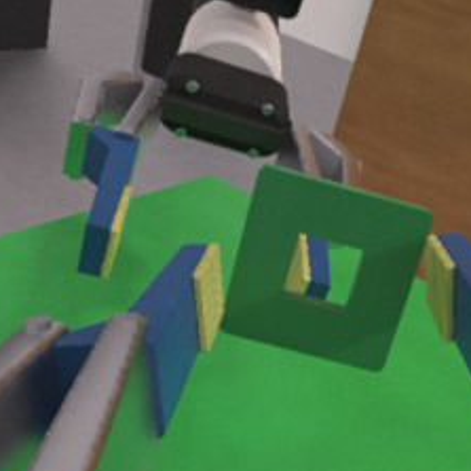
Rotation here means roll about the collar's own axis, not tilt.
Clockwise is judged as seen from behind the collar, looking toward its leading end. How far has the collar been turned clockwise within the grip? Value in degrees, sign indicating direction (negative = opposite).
18.1
